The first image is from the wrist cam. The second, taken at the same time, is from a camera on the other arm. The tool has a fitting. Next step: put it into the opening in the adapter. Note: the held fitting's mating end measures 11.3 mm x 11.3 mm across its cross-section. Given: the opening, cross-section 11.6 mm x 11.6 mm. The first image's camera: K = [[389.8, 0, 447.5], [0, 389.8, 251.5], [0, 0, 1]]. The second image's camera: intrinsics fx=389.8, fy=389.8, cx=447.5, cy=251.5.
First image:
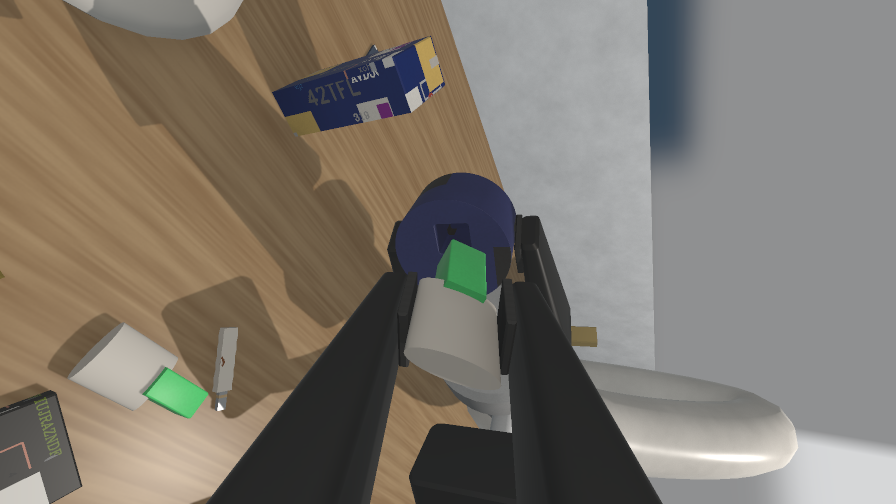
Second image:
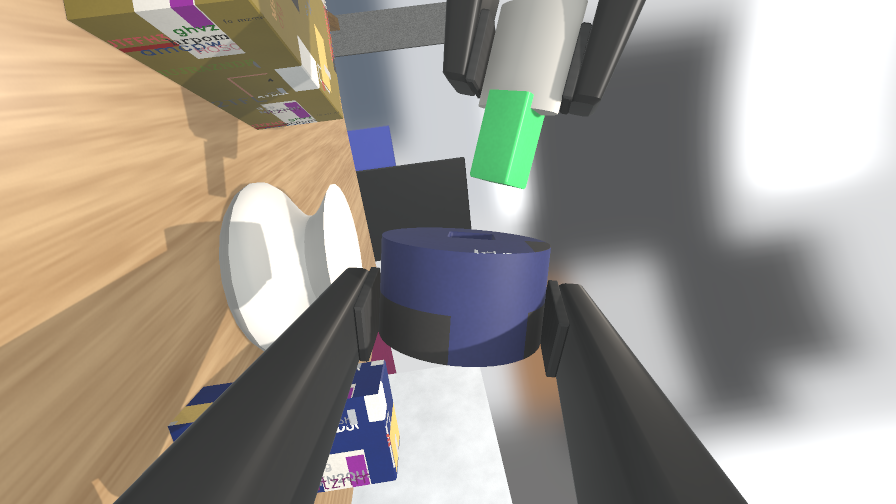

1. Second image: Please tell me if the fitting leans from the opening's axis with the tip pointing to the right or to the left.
left
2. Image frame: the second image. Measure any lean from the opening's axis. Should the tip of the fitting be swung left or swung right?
It should be swung right.
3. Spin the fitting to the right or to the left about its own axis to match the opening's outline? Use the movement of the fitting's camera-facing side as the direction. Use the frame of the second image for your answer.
right
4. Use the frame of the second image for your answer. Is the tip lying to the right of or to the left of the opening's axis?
right
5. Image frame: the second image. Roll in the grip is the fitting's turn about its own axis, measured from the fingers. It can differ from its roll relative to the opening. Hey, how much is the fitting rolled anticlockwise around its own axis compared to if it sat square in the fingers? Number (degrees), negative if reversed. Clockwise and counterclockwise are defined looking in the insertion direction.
-23
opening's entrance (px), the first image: (453, 239)
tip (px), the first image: (461, 259)
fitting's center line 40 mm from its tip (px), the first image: (454, 358)
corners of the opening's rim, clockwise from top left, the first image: (433, 224), (467, 223), (471, 253), (439, 253)
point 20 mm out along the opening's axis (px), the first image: (438, 273)
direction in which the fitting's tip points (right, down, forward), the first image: [0.07, -0.51, 0.85]
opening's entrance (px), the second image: (471, 235)
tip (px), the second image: (497, 183)
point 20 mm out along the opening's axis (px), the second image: (477, 157)
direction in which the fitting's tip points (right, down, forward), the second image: [-0.22, 0.96, 0.17]
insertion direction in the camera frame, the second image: [-0.06, 0.98, 0.17]
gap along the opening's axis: 14.0 mm
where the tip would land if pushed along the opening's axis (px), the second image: (493, 236)
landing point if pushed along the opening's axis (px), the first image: (469, 236)
